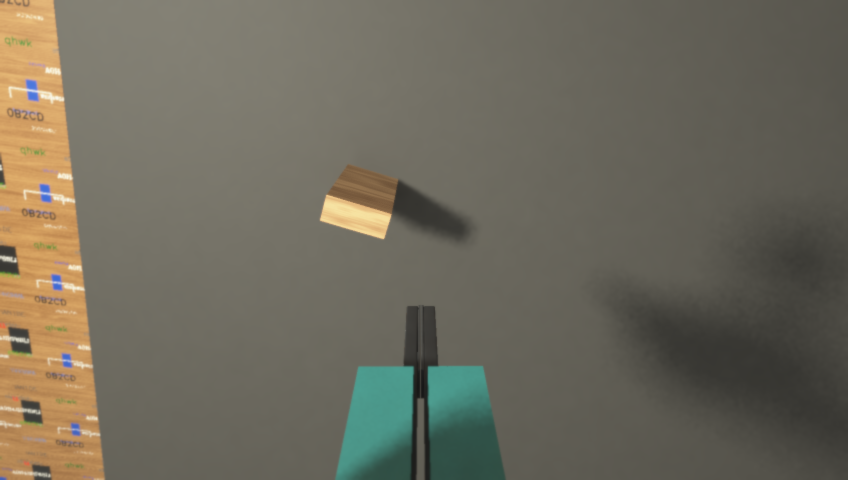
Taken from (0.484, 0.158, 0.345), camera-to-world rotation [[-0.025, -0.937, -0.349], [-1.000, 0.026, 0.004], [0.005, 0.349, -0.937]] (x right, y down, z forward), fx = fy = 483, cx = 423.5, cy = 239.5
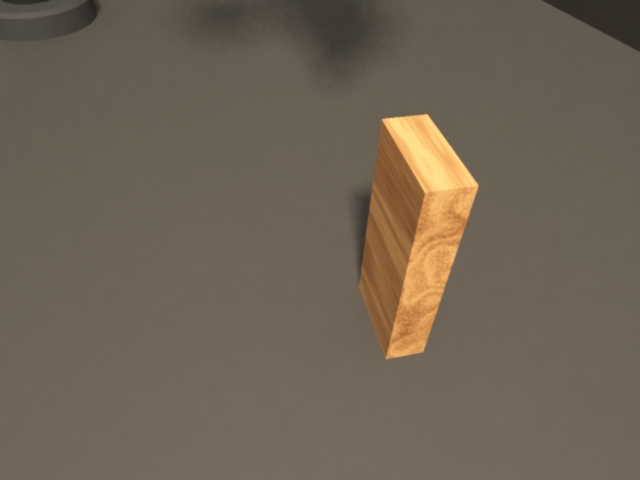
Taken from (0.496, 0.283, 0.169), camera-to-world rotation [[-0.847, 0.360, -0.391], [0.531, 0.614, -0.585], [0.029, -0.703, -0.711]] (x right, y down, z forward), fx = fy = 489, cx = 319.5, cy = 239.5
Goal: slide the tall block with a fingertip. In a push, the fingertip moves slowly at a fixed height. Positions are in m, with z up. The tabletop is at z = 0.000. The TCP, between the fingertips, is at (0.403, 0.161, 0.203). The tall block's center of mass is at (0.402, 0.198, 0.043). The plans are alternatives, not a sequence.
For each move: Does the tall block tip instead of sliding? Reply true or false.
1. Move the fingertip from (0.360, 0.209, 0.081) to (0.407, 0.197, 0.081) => true
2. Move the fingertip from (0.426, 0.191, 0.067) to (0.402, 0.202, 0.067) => true
